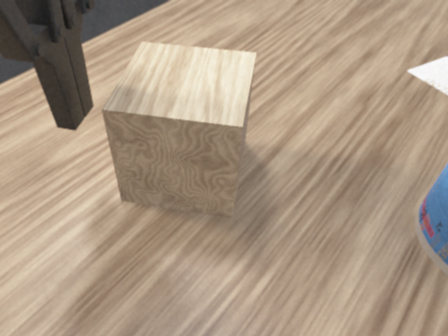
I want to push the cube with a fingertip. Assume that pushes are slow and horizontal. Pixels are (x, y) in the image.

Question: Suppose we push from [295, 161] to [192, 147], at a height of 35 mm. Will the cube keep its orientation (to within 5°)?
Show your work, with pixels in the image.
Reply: In the image, it goes mostly left.
The center of mass is at [186, 128]. Projected to the push's height, it's at [186, 121].
The push's line passes below the center of mass.
Pushing left, below the center of mass, turns it clockwise.
Answer: No
